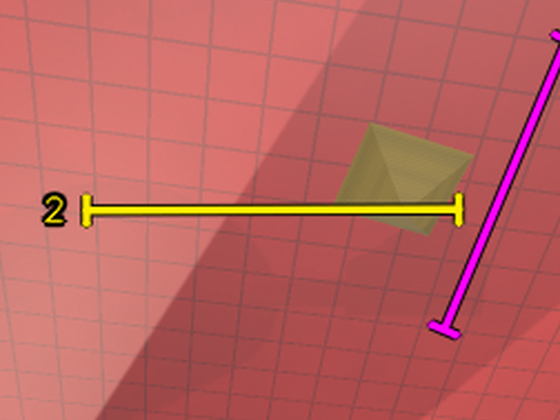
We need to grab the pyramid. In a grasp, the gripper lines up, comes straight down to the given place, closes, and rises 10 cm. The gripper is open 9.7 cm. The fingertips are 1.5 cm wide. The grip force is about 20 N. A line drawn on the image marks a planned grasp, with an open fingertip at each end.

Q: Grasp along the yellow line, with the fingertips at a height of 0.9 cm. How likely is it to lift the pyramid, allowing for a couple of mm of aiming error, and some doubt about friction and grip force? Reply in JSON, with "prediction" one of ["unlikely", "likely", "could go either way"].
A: {"prediction": "unlikely"}
